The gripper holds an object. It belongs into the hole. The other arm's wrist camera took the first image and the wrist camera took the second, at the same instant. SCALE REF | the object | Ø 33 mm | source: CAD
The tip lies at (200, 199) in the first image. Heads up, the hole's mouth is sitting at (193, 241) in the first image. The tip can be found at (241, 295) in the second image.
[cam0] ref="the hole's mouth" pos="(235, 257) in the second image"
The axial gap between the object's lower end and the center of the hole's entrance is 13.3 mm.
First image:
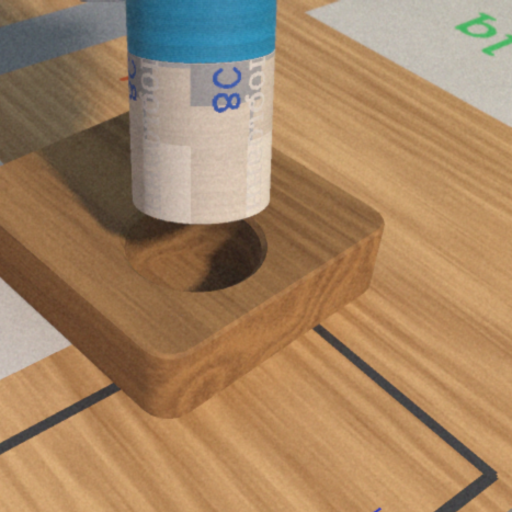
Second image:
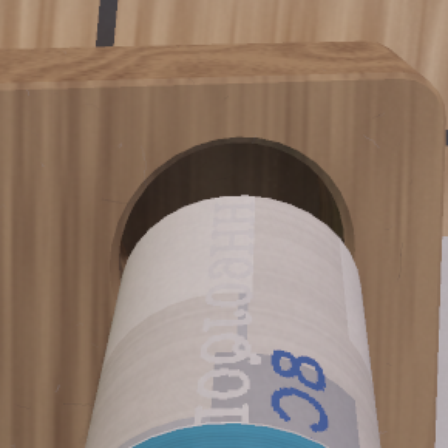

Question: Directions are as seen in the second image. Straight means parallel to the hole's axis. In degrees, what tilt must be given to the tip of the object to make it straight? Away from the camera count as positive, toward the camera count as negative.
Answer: +11°
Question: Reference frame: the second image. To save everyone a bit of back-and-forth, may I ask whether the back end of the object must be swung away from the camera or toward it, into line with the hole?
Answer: Toward
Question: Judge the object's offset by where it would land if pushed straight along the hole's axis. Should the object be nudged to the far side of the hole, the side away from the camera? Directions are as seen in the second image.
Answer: Yes
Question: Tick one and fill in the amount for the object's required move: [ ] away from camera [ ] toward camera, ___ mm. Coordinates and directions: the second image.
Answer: Away from camera, 1.0 mm
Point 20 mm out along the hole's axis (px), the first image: (197, 176)
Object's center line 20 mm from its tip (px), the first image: (201, 118)
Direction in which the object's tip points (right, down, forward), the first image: [0.01, 0.90, 0.44]
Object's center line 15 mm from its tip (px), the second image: (237, 383)
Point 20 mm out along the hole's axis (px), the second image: (254, 326)
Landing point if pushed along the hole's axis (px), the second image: (229, 252)
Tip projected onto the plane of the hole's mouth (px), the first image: (198, 241)
